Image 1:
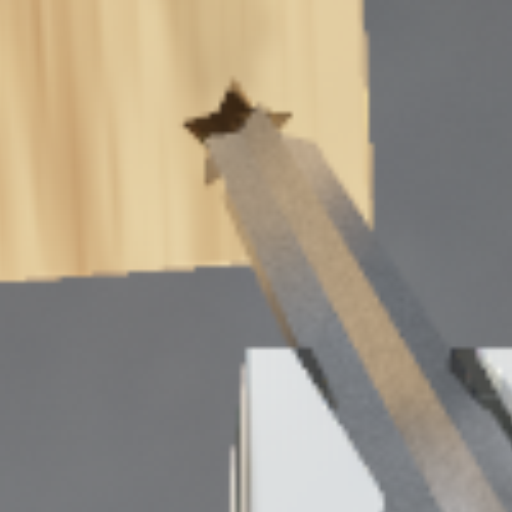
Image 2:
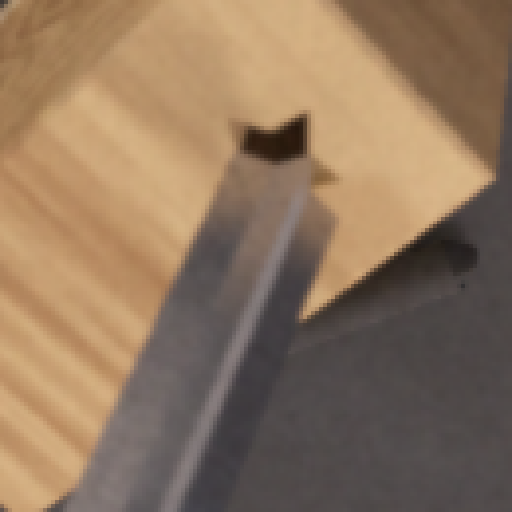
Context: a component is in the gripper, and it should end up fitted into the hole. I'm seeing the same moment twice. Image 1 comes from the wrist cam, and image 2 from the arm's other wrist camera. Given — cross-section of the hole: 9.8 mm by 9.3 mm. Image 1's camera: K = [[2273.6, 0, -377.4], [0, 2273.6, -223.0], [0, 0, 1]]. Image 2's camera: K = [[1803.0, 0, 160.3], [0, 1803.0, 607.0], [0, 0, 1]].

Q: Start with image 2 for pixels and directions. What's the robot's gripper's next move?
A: Tilt the component's back end 5 degrees right and 6 degrees toward the camera, pivoting on its tip. Twist it 4 degrees counterclockwise, as seen from its back end. Move the component 0.9 mm left. Then push it straight in.
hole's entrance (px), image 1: (237, 136)
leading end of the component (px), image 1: (257, 156)
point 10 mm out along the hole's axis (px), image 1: (270, 167)
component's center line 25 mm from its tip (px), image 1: (304, 243)
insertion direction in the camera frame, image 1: [0.00, -0.09, 1.00]
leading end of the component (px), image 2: (278, 195)
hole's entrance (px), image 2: (274, 165)
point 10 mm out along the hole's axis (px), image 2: (254, 234)
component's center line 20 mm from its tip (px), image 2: (203, 368)
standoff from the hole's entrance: 4.1 mm
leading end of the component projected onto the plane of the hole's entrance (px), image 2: (286, 167)
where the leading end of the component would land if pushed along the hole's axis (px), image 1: (244, 143)
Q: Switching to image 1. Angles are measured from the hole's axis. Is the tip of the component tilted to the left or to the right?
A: The tip is tilted to the right.
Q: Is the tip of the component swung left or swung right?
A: It's swung right.
